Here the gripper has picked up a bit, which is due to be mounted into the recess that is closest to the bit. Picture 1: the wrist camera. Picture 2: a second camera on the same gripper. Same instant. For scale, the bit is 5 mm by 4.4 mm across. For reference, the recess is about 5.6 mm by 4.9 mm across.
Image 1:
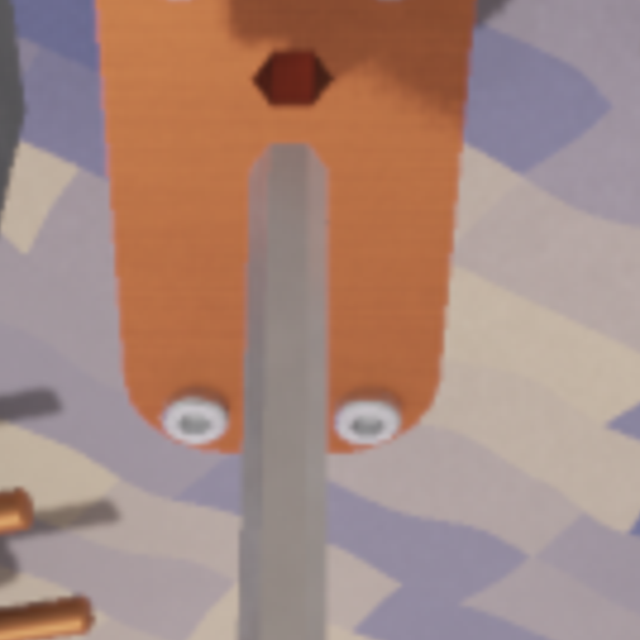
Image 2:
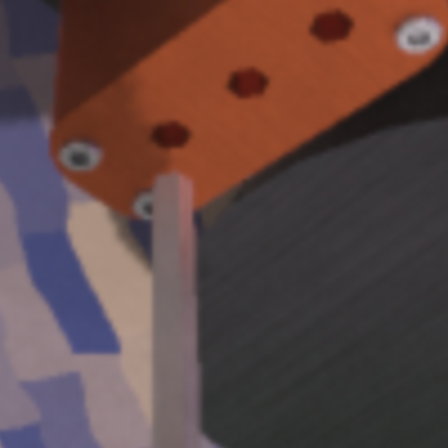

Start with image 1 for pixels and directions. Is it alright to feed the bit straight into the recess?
Yes. It's lined up and straight, so slide it straight in.

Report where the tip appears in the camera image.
[288, 166]

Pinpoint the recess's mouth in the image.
[292, 79]

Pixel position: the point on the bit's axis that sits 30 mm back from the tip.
[283, 532]

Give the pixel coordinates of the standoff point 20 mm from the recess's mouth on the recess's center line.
[289, 299]

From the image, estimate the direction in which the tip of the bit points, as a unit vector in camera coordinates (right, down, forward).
[0.04, -0.82, 0.57]

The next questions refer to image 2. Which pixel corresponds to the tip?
[172, 183]

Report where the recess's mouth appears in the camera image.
[170, 135]

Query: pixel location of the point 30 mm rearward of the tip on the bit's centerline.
[175, 394]

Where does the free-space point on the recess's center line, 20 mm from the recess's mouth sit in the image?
[172, 257]

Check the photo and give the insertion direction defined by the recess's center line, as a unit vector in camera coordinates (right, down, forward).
[0.04, -0.66, 0.75]

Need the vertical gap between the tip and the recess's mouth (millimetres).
8 mm

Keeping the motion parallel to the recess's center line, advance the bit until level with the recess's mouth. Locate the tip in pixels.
[171, 136]

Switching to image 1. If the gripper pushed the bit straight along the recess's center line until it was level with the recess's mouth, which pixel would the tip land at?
[289, 79]
